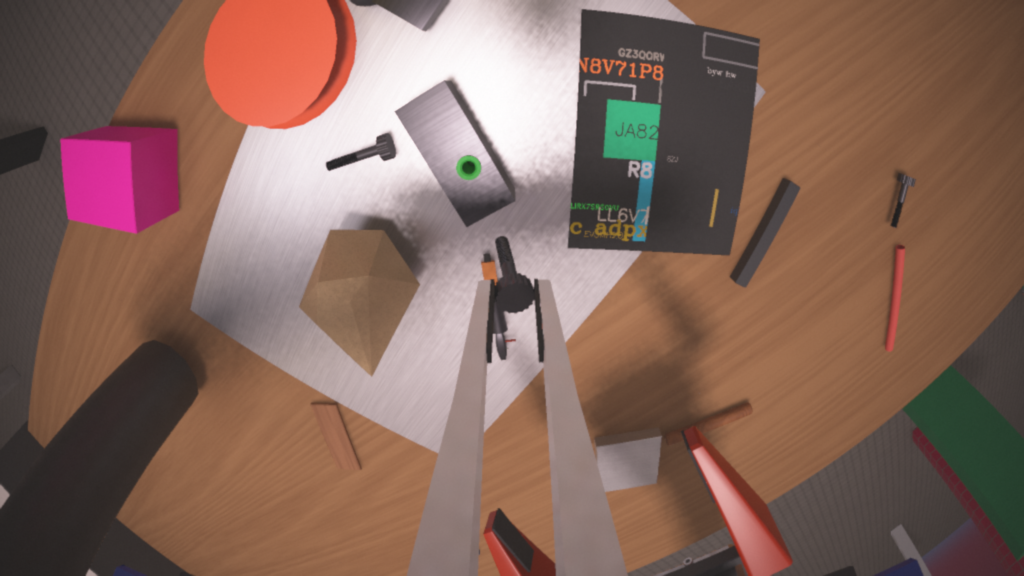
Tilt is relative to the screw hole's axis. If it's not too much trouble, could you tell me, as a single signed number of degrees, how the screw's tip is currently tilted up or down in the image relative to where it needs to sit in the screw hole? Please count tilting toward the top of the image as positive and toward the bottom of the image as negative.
+12.4°
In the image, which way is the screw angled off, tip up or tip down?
Tip up
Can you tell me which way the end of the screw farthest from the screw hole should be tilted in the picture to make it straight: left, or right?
Left
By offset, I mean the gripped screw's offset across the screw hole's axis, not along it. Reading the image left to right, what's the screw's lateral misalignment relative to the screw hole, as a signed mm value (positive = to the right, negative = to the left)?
+16 mm
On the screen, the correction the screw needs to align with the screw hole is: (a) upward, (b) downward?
(a) upward
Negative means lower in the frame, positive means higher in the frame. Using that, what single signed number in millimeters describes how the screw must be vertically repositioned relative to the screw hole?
+26 mm
